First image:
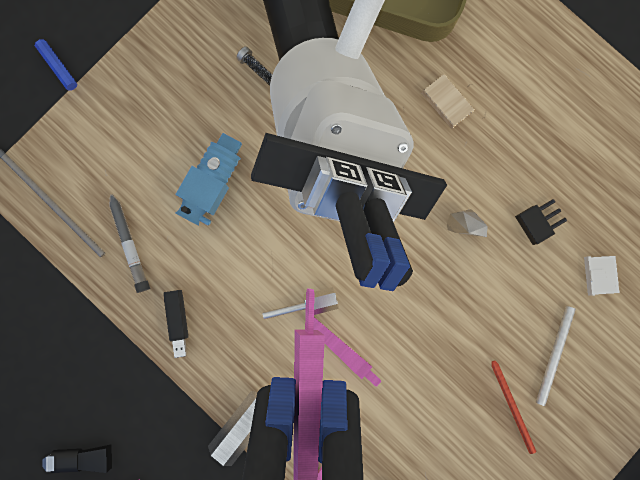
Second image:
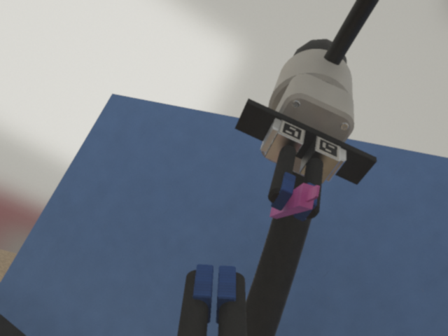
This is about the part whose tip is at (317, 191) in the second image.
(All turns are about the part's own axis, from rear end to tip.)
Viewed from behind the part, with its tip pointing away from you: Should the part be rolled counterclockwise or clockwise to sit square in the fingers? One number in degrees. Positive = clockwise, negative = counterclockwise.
-10
